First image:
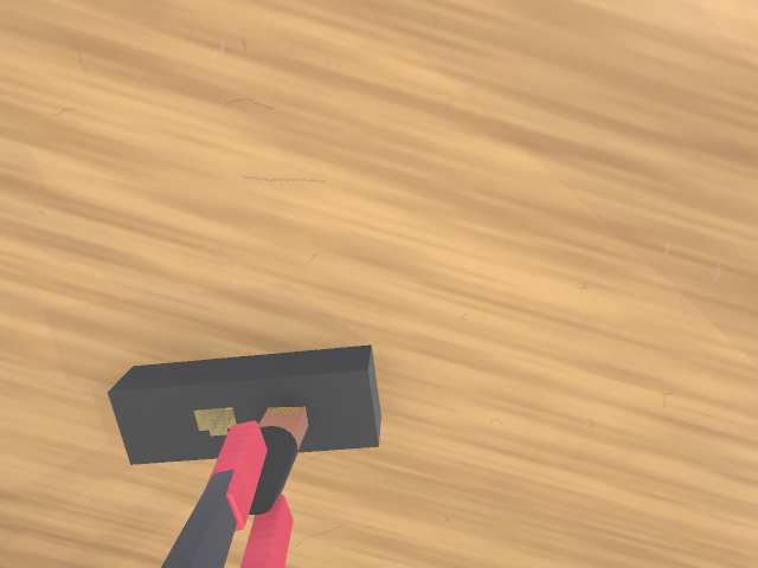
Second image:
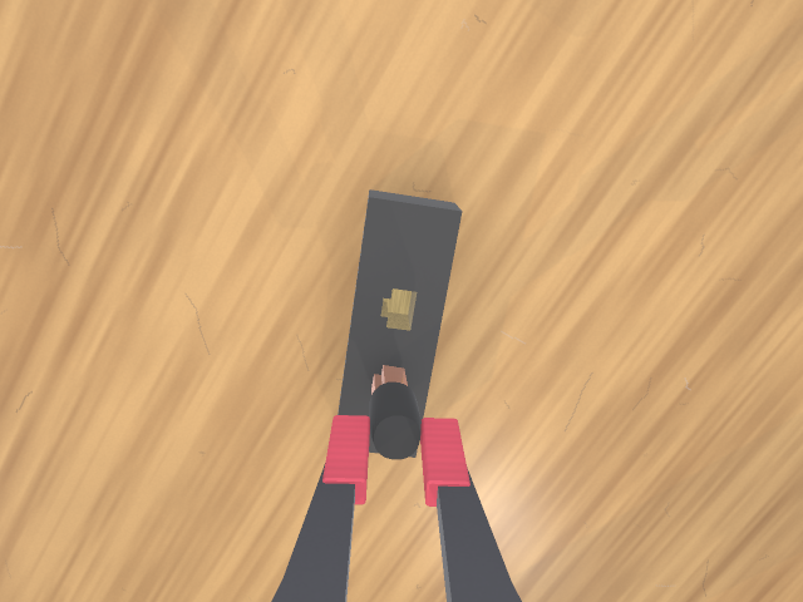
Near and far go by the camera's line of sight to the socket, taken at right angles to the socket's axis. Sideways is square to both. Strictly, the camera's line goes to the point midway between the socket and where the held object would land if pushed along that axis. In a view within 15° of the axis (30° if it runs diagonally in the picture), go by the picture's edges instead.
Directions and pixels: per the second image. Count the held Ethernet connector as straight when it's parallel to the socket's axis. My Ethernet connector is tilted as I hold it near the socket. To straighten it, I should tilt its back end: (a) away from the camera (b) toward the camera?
a
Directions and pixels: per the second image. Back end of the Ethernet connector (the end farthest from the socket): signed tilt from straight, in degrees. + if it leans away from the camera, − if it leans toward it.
-3°
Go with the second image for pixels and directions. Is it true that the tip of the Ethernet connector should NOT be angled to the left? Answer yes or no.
yes
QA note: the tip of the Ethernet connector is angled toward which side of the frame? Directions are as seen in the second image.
Left
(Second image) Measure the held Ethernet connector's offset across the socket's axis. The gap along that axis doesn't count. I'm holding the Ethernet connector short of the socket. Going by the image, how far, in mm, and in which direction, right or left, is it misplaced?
5.3 mm, left
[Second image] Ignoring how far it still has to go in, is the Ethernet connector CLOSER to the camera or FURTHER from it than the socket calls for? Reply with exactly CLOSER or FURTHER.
FURTHER
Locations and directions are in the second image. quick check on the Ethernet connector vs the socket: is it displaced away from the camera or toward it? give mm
away from the camera, 23.1 mm
